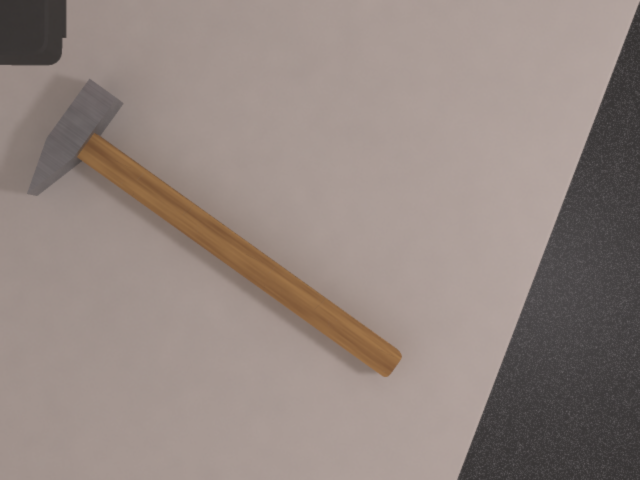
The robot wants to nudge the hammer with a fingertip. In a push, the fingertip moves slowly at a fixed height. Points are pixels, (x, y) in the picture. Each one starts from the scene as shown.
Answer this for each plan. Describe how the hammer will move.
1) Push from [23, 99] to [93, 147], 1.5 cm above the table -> It slides along with almost no turn.
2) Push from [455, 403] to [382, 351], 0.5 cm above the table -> It slides along with almost no turn.
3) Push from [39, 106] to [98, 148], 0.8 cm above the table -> It slides along with almost no turn.
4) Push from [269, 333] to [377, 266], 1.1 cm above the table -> It slides, and turns counterclockwise by about 20° (seen from above).
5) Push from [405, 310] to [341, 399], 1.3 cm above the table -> It slides, and turns clockwise by about 15° (seen from above).
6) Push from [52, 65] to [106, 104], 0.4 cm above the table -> It slides, and turns clockwise by about 20° (seen from above).
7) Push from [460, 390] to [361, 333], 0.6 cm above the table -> It slides along with almost no turn.
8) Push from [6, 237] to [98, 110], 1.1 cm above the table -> It slides, and turns clockwise by about 35° (seen from above).
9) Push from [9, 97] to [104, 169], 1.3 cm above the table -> It slides, and turns counterclockwise by about 15° (seen from above).
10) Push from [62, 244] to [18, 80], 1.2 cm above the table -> It slides, and turns clockwise by about 65° (seen from above).
